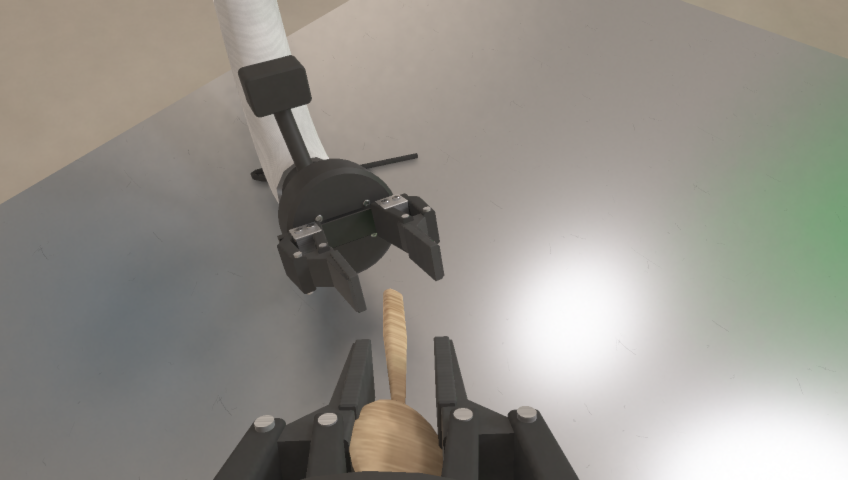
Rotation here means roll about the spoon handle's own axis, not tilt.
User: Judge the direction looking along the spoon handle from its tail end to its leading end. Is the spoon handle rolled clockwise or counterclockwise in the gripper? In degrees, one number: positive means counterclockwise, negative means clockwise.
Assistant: -27
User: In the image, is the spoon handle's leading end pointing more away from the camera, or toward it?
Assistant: away
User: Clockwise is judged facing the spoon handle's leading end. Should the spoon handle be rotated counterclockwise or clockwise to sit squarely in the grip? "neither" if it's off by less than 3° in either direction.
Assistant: clockwise
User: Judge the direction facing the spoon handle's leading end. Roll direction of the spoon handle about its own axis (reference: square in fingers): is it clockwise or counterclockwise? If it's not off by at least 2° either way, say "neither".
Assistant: counterclockwise
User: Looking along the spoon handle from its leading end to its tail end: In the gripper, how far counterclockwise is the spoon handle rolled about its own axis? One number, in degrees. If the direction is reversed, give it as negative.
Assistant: +27
